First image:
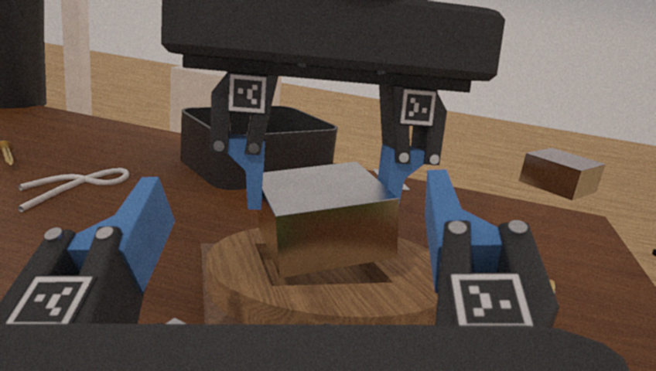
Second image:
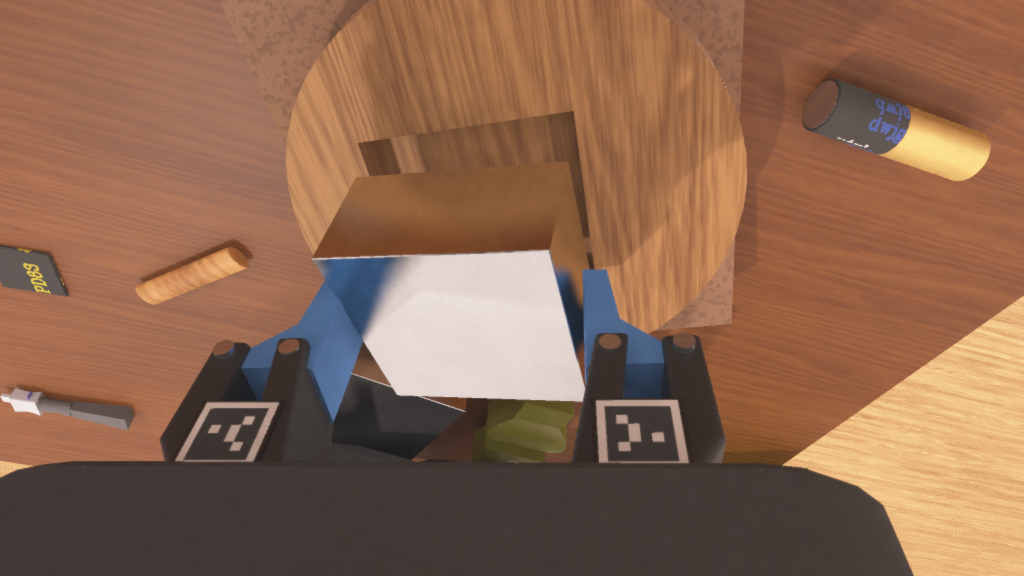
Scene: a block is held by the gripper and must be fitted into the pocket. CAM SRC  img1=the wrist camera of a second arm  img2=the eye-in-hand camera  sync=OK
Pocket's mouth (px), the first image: (319, 261)
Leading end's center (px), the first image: (323, 241)
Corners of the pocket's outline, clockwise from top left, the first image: (254, 243), (355, 242), (393, 282), (271, 286)
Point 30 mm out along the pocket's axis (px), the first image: (323, 204)
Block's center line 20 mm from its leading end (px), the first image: (322, 204)
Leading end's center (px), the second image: (485, 250)
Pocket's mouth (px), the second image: (485, 219)
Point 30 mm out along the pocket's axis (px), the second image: (474, 285)
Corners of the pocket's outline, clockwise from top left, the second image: (357, 143), (573, 110), (596, 286), (417, 304)
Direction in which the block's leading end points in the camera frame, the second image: [0.18, -0.74, 0.65]
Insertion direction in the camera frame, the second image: [0.06, -0.64, 0.77]
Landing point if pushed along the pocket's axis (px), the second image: (489, 226)
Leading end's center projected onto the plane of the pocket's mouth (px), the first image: (321, 263)
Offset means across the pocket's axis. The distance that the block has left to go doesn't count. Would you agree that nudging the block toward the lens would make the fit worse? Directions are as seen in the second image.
No
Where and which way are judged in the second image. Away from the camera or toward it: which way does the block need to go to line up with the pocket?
toward
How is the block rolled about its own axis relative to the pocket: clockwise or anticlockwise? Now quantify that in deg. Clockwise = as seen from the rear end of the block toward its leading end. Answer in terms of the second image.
2° anticlockwise
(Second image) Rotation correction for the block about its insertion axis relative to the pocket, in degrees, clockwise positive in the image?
+2
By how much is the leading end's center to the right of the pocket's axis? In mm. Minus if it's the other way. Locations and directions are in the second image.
1.3
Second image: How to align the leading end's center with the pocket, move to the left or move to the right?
Left
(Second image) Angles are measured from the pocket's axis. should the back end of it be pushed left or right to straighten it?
right
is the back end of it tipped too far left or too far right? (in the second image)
left
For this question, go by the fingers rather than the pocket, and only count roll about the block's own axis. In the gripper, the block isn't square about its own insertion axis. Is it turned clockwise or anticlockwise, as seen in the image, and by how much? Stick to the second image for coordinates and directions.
anticlockwise, 8°
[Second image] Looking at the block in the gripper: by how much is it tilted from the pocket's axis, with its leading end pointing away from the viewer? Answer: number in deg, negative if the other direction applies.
-10
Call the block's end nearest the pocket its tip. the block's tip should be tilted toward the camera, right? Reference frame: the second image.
no
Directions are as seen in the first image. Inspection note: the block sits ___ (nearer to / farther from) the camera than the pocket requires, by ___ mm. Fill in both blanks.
Nearer to, 2.2 mm
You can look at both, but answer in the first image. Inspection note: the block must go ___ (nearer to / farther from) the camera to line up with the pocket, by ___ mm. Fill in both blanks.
Farther from, 2.2 mm
